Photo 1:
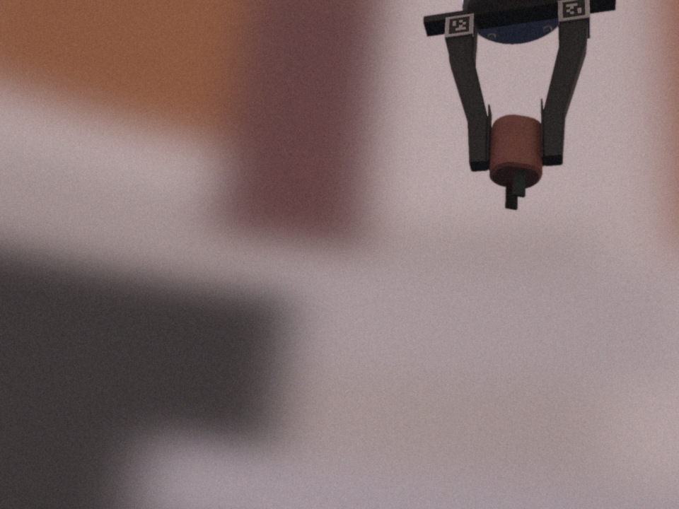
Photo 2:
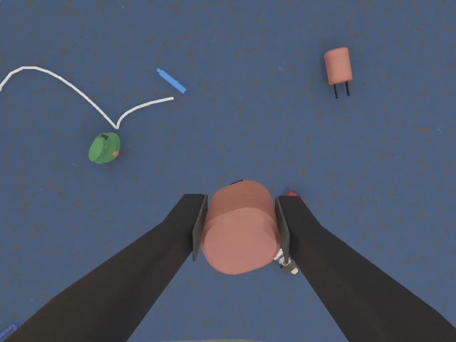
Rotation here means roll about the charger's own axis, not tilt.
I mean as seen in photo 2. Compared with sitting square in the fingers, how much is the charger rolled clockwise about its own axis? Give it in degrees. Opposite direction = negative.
-22.8
